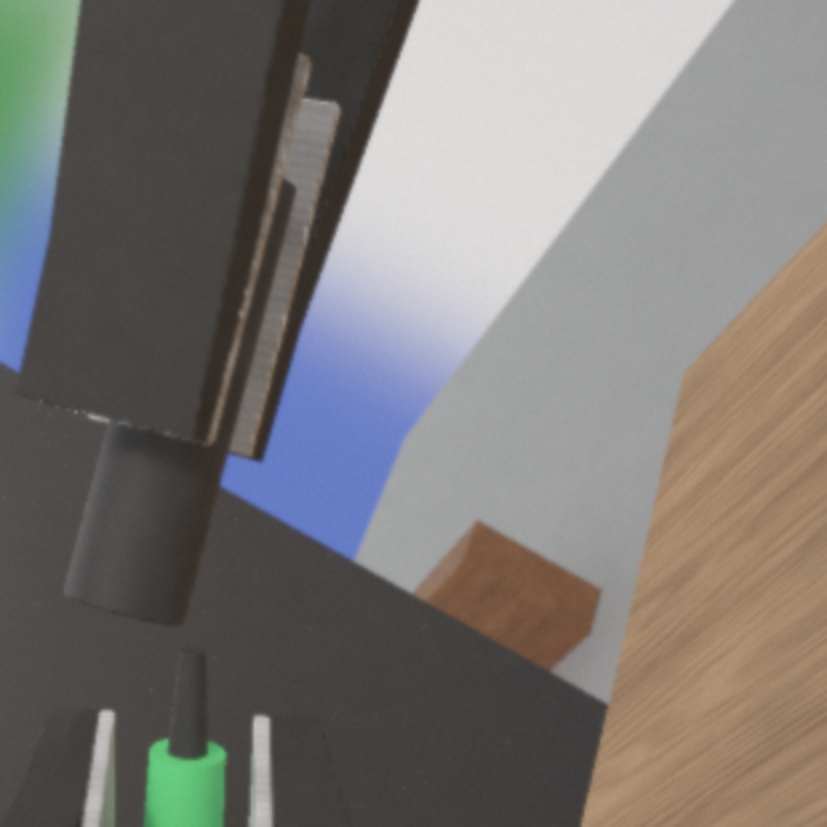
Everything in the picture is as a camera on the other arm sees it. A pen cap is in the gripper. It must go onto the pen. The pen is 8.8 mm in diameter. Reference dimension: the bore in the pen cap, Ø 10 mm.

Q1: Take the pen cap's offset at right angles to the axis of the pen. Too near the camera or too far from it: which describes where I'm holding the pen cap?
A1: Too far from it.
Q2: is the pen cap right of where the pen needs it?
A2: no
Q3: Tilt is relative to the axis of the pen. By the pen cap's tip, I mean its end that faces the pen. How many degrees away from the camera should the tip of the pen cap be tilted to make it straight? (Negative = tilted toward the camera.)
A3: 11°
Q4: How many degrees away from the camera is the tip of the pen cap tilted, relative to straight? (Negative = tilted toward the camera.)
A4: -11°
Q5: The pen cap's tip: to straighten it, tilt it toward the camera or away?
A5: Away, by 11°.
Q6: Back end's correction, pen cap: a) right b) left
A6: b
